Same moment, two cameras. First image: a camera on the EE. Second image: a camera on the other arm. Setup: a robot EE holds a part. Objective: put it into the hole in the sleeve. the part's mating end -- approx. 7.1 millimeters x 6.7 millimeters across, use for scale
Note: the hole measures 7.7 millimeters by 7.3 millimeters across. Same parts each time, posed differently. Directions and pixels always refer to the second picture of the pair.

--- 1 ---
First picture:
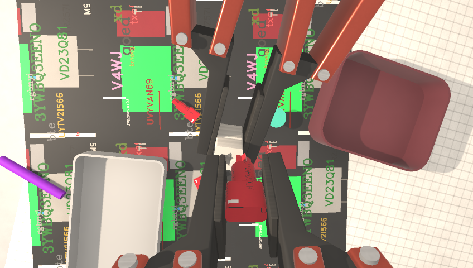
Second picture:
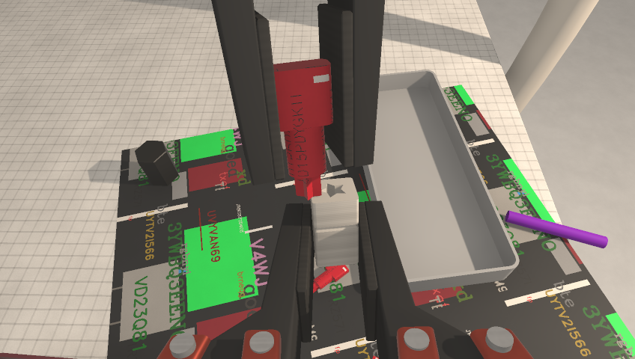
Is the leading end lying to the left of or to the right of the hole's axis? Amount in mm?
7 mm left
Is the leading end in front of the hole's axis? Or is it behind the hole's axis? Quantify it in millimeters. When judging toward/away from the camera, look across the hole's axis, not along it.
2 mm in front
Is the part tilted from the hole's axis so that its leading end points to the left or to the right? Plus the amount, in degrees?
1 deg right
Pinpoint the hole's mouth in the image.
(333, 189)
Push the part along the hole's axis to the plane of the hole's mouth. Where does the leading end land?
(309, 194)
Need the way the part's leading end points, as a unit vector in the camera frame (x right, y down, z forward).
[0.06, 0.86, 0.51]

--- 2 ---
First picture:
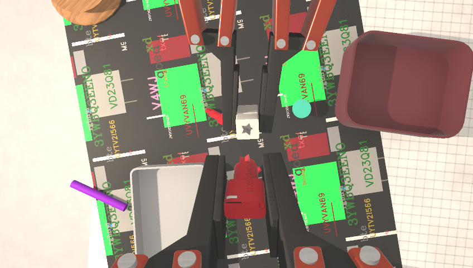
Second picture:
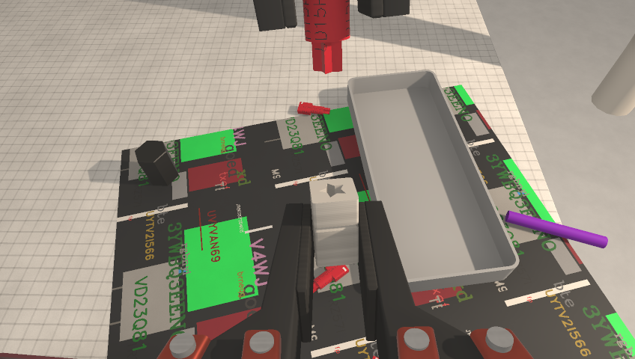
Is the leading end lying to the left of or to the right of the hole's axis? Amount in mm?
0 mm
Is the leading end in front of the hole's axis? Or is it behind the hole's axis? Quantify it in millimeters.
0 mm
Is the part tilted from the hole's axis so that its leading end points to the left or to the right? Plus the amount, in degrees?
0 deg
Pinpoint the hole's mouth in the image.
(333, 189)
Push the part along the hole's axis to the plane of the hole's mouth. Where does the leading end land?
(333, 189)
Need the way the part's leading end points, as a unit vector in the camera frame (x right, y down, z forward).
[0.05, 0.85, 0.53]

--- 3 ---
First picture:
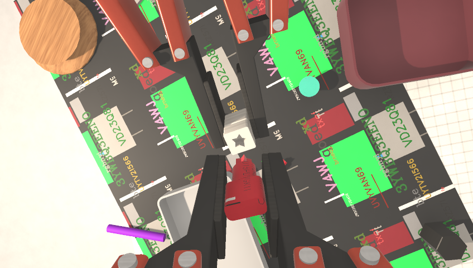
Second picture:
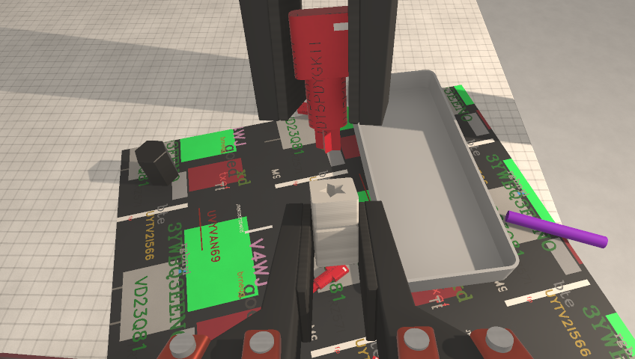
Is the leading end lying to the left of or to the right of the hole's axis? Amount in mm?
1 mm left
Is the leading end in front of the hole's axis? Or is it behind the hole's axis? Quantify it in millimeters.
4 mm behind
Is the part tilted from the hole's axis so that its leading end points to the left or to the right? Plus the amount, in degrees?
1 deg right
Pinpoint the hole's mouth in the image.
(333, 189)
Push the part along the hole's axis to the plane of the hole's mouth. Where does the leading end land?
(330, 182)
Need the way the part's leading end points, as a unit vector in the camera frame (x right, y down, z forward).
[0.07, 0.82, 0.57]

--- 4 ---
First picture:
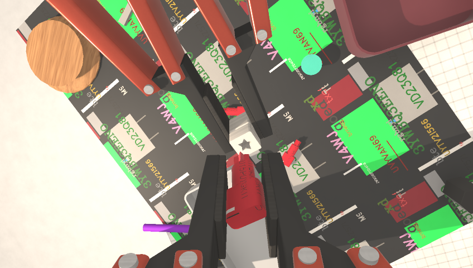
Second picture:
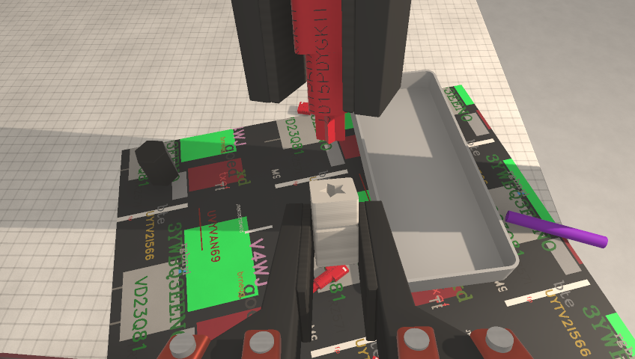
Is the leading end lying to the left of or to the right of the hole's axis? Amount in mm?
0 mm
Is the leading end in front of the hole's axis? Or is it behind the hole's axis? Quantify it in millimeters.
6 mm in front
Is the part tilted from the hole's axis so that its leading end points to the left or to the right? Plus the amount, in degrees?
0 deg
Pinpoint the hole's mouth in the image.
(333, 189)
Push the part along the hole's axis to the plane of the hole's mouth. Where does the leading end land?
(333, 202)
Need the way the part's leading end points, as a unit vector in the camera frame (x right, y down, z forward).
[0.05, 0.87, 0.50]

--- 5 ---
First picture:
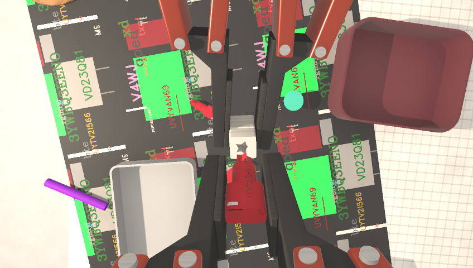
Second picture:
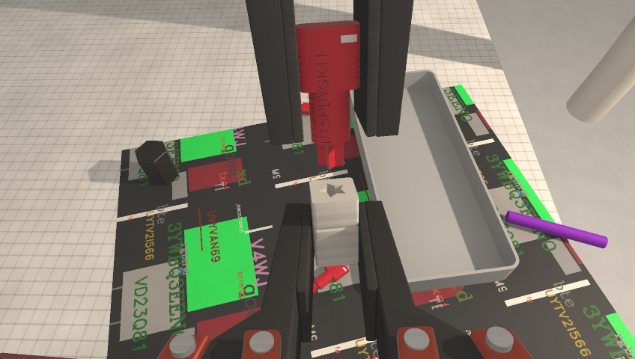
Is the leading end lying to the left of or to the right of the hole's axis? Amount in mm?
0 mm
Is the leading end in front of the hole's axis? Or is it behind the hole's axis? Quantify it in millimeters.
0 mm
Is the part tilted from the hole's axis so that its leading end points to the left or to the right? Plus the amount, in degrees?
0 deg
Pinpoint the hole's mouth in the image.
(333, 189)
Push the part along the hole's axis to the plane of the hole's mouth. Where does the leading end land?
(332, 190)
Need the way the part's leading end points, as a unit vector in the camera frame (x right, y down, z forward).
[0.05, 0.87, 0.50]
